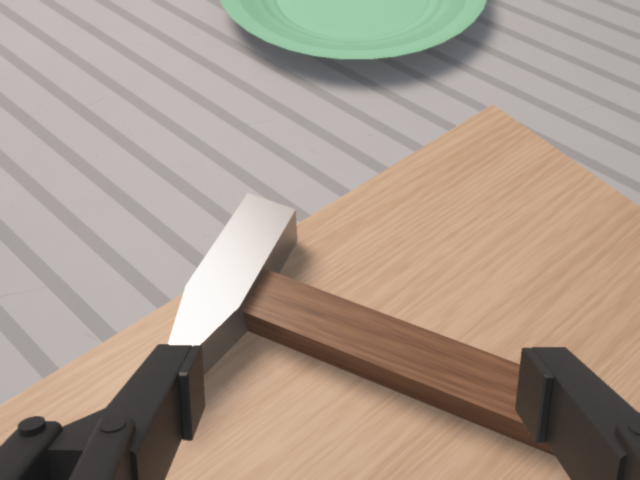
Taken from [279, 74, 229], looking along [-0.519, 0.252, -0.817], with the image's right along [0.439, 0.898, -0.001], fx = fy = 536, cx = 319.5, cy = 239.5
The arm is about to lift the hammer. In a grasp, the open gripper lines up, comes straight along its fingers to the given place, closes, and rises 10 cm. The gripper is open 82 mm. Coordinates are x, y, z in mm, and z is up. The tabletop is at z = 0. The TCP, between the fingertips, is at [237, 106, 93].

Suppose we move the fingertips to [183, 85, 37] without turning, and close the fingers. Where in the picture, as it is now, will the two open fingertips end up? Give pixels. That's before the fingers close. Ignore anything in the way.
[130, 331] and [340, 332]

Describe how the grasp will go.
The fingers miss it, and close on air.

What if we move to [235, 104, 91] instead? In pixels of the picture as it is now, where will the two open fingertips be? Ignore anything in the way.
[195, 374] and [502, 376]

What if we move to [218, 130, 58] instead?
[267, 336] and [505, 338]
